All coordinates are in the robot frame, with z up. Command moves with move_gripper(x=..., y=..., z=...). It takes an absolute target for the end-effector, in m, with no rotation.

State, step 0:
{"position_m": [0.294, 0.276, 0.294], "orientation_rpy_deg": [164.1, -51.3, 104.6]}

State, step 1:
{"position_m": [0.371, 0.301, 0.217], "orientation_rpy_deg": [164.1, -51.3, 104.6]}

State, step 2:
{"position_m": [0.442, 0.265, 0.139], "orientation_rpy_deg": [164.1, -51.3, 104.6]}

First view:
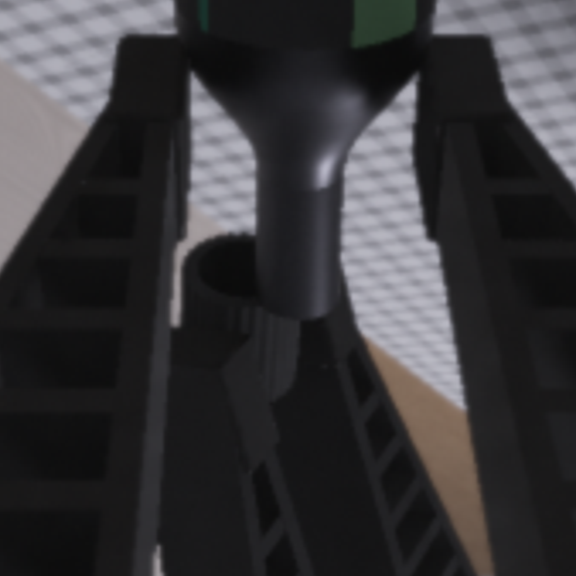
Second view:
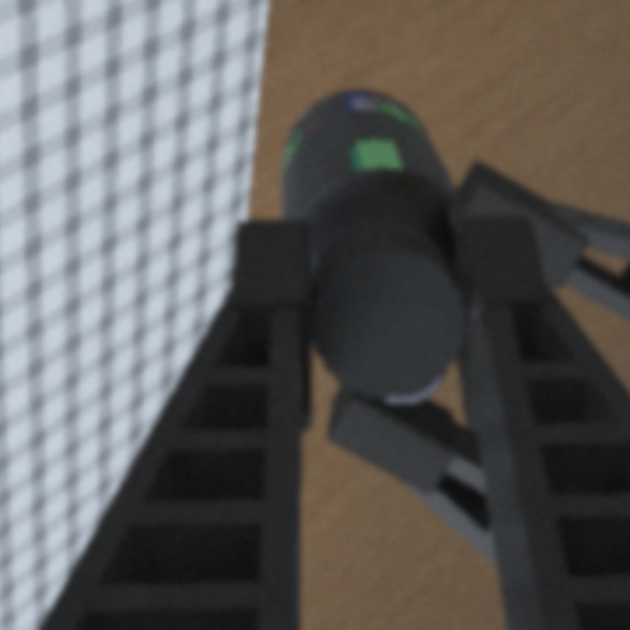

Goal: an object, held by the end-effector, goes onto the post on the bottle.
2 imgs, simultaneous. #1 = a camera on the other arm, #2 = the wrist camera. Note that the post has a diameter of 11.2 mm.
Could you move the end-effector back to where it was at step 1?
move_gripper(x=0.371, y=0.301, z=0.217)

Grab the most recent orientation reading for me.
[164.1, -51.3, 104.6]

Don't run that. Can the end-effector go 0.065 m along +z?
move_gripper(x=0.442, y=0.265, z=0.204)
